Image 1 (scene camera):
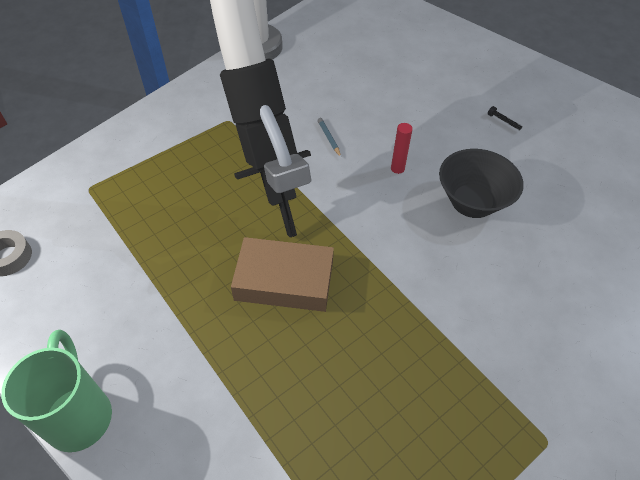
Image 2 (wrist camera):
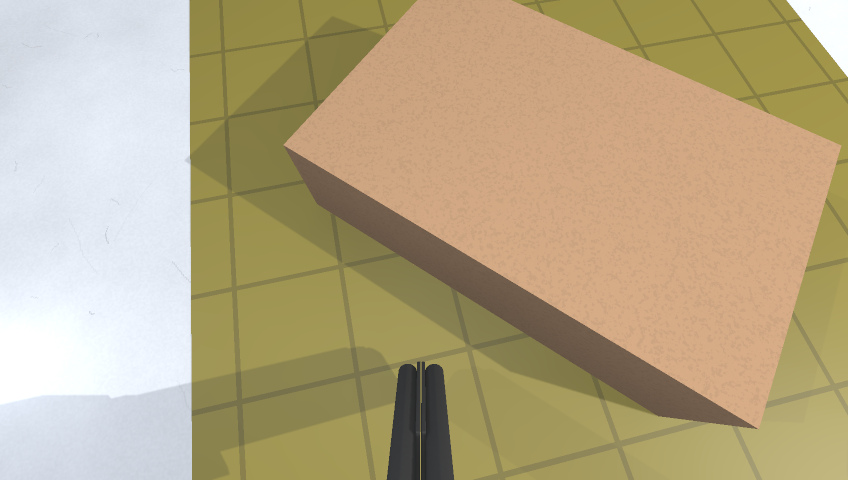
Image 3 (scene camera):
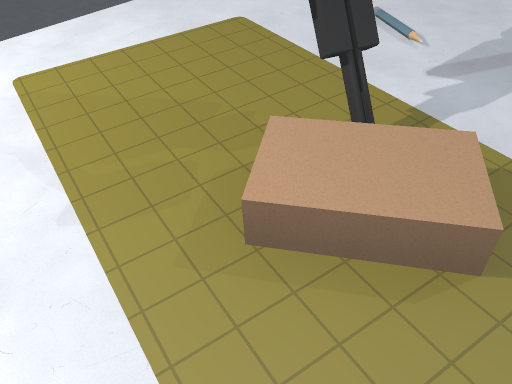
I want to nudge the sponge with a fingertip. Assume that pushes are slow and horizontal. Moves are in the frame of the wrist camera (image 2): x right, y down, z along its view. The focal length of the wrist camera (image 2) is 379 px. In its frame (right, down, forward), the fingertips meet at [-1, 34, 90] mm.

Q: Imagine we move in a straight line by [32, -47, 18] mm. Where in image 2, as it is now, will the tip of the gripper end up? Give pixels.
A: [535, 196]

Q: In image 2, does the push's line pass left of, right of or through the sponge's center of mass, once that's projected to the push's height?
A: Through it

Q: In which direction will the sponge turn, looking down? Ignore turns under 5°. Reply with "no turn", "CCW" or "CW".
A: no turn
